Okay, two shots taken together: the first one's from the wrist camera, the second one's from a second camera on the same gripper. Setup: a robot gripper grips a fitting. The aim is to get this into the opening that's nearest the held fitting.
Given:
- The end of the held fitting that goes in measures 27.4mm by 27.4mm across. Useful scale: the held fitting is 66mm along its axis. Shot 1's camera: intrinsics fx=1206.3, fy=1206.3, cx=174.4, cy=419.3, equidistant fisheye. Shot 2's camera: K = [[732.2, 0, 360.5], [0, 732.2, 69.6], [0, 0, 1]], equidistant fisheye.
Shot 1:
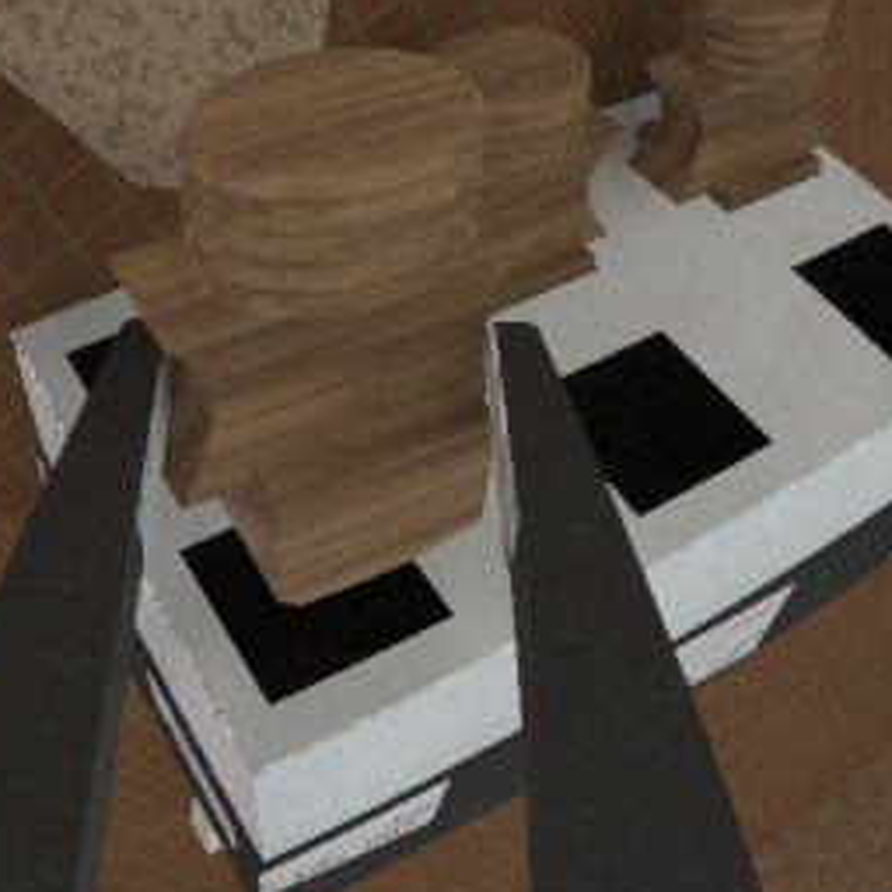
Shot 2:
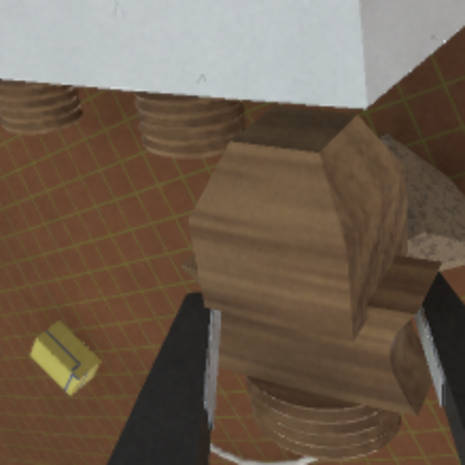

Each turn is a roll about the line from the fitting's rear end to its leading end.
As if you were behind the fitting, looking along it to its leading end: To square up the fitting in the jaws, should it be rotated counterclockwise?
no

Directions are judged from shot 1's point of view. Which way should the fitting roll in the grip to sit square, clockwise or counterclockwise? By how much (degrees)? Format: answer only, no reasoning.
clockwise, 27.7°
